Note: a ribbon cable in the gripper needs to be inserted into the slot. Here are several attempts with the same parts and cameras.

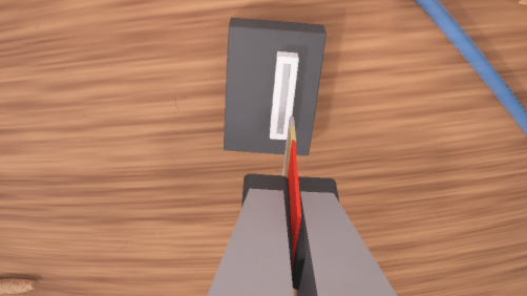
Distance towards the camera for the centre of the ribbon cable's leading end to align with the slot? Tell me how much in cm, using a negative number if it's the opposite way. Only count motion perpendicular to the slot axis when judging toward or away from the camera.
0.00
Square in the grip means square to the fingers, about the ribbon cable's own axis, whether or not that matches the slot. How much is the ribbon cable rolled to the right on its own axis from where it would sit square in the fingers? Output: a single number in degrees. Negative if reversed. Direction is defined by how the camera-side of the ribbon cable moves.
0
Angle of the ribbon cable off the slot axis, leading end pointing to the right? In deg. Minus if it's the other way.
0
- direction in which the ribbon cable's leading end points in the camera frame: [0.00, -0.44, 0.90]

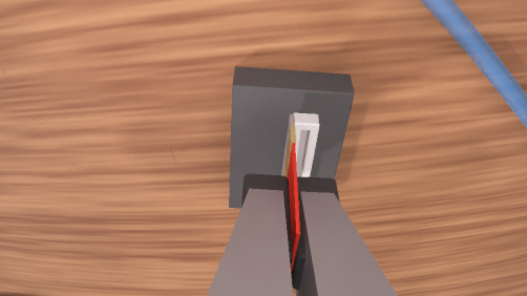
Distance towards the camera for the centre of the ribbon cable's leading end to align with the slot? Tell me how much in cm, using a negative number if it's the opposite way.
-0.59
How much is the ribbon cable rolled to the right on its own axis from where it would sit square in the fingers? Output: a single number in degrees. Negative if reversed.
0
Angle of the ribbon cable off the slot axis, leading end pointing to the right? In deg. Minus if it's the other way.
0
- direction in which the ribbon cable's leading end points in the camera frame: [0.01, -0.56, 0.83]

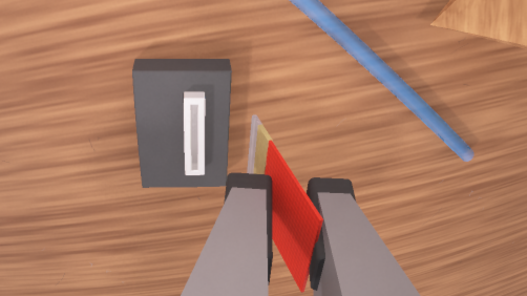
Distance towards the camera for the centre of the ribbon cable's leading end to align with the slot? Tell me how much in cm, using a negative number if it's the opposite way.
-1.16
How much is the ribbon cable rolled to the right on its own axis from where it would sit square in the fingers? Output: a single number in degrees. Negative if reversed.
1
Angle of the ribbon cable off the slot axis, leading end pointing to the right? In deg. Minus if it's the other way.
-13
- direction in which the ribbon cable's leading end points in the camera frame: [-0.38, -0.49, 0.79]

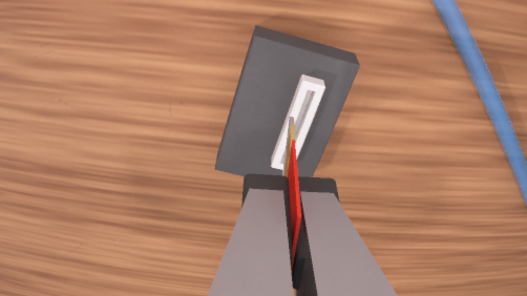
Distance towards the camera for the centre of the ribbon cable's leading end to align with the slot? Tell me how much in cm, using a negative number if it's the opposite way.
0.05
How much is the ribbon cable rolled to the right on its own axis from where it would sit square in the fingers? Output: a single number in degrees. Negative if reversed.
0
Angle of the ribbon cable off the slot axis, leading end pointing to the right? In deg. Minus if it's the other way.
0
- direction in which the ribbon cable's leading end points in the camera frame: [0.00, -0.44, 0.90]

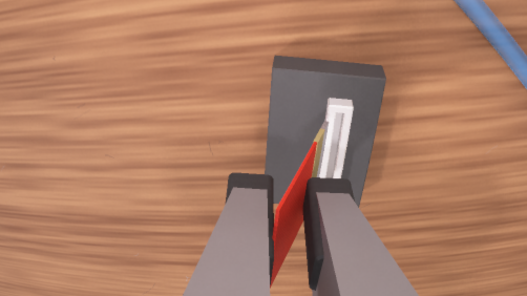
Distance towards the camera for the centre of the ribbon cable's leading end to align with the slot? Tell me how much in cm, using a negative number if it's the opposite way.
-0.22
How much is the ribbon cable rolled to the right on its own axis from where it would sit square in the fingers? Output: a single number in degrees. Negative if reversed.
0
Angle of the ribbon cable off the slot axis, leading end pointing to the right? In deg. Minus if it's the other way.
16
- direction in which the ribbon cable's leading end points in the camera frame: [0.35, -0.38, 0.85]
